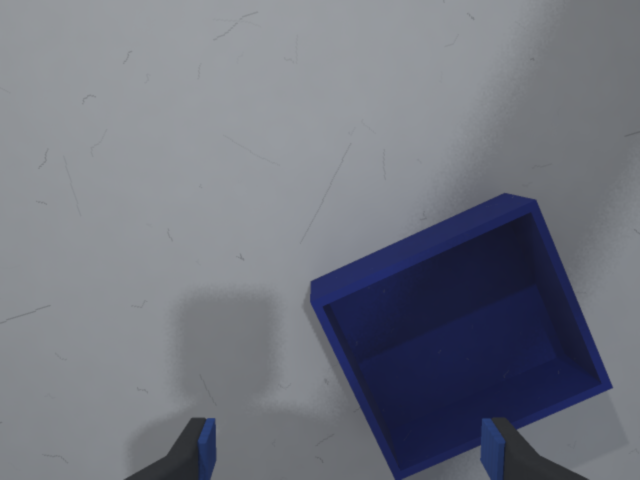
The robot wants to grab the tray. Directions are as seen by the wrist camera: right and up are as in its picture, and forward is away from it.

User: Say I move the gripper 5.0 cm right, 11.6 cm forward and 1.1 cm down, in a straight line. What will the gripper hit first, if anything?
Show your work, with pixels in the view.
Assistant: Path of the gripper's tip: (348, 439) to (443, 381)
Height above the table: 14.0 cm to 2.7 cm
After 11.1 cm, a finger hits the tray at (351, 389).
Answer: The tray

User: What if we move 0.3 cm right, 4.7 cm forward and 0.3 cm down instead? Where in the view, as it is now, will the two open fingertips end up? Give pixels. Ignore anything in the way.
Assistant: (246, 404) and (453, 405)

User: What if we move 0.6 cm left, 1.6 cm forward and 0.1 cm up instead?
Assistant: (206, 418) and (448, 418)
